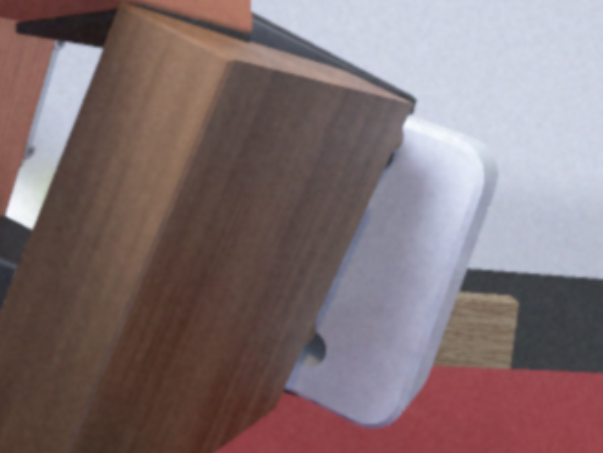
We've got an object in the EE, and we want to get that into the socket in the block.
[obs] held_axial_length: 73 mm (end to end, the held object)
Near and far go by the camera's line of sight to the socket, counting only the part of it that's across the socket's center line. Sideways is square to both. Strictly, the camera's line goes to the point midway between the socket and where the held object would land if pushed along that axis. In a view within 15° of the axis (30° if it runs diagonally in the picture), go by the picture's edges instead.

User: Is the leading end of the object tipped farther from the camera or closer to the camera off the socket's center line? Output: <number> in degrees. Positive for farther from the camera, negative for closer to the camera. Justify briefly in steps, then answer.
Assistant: If it were straight, the object would be seen about 24° from end-on
It's seen about 24° from end-on
Its back end leans 24 - 24 = 0°
Answer: 0
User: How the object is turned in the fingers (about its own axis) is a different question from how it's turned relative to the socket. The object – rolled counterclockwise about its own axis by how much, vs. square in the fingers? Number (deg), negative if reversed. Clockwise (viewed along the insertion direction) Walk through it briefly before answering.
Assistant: Across its leading end, its midline runs from (295, 340) to (395, 120)
Square in the fingers, that would run from (346, 356) to (342, 108)
So it's rolled about 27° clockwise
Answer: -27
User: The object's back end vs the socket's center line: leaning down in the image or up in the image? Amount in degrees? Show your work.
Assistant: Leading end at (344, 232)
50 mm back along its center line: (197, 273)
If it were straight, that would be at (201, 278)
The difference has a component of 6.3 px up in the image
At about 7.37 px/mm, that's 6.3 / 7.37 = 0.9 mm
Its back end leans asin(0.9 / 50) = 1° that way, so its leading end points down in the image
Answer: up, 1°
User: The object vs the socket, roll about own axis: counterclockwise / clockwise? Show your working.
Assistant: Across its leading end, its midline runs from (295, 340) to (395, 120)
Matched to the socket, that would run from (305, 345) to (384, 115)
So it's rolled about 6° clockwise
Answer: clockwise
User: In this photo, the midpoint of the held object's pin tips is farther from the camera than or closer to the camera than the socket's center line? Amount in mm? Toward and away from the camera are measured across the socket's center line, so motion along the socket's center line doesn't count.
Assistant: closer, 2.9 mm
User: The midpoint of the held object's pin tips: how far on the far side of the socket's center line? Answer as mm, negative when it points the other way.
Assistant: -2.9
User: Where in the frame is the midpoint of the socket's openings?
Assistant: (342, 252)
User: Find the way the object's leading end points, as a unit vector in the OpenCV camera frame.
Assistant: [0.29, 0.01, 0.96]
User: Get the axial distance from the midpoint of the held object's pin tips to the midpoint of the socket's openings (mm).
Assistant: 2.0 mm
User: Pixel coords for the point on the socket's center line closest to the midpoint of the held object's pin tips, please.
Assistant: (338, 254)
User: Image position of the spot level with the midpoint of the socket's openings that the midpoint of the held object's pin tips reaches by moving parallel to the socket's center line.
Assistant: (348, 231)
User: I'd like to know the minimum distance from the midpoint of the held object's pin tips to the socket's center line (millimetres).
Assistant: 4.8 mm
